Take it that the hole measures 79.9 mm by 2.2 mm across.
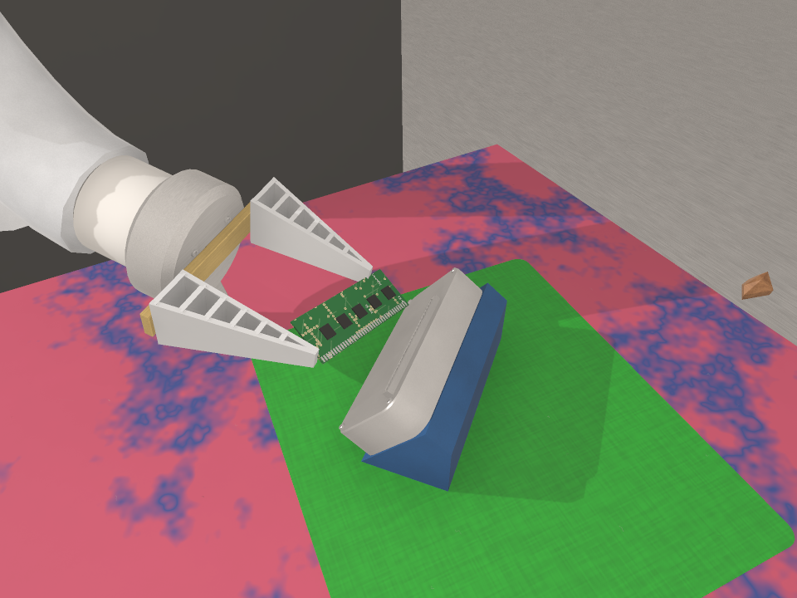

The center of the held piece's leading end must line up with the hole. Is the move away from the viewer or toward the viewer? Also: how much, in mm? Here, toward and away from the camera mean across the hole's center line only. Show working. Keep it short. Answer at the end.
Leading end at (369, 332), hole at (411, 340)
Gap along the axis ≈ 19.2 mm
Pushed straight in, it lands at (391, 351)
Its miss has a component of 7.2 px away from the viewer
Scale that way ≈ 0.44 px/mm
Offset = 7.2 / 0.44 = 16.4 mm
Final answer: 16.4 mm toward
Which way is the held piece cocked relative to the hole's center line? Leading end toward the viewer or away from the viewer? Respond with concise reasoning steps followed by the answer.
If it were straight, the held piece would be seen about 78° from end-on
It's seen about 96° from end-on
Its tail end leans 96 - 78 = 18° away from the viewer, so its leading end points toward the viewer
Final answer: toward
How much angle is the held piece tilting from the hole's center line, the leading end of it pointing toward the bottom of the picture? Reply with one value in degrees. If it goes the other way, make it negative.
11
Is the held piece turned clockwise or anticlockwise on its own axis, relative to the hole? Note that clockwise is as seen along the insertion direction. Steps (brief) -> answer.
Across its leading end, its midline runs from (325, 362) to (407, 306)
Matched to the hole, that would run from (327, 360) to (405, 308)
So it's rolled about 4° clockwise
Final answer: clockwise
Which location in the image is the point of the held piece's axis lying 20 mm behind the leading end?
(349, 307)
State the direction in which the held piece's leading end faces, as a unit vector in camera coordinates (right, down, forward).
[0.63, 0.77, -0.11]
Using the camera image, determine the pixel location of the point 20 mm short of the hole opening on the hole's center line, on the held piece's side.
(386, 319)
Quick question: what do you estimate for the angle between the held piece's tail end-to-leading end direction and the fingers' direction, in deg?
25
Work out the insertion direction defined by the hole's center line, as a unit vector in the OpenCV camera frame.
[0.74, 0.64, 0.21]
